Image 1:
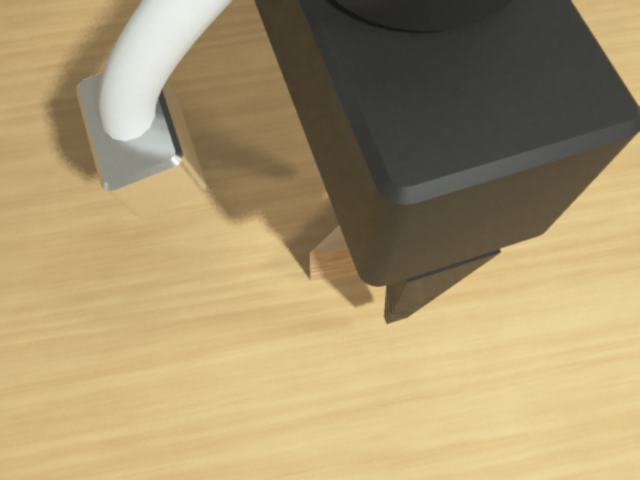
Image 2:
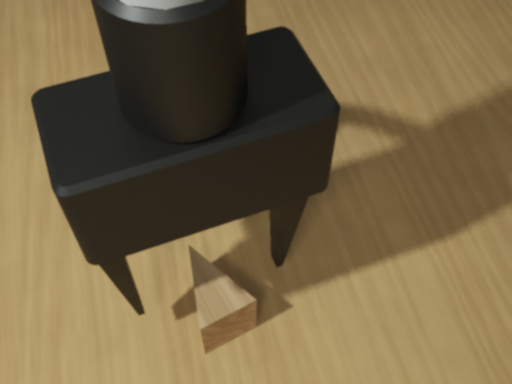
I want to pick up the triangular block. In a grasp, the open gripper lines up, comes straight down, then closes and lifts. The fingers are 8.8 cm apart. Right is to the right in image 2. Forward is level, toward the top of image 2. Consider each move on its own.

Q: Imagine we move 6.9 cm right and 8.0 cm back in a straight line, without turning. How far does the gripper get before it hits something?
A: All the way

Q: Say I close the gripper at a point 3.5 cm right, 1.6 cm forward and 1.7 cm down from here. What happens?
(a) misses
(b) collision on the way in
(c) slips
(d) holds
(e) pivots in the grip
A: b

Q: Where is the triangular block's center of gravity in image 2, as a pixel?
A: (216, 304)

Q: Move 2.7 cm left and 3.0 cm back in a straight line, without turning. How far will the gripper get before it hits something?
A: About 2.9 cm

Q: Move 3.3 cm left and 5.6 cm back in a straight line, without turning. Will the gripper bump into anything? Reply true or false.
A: true
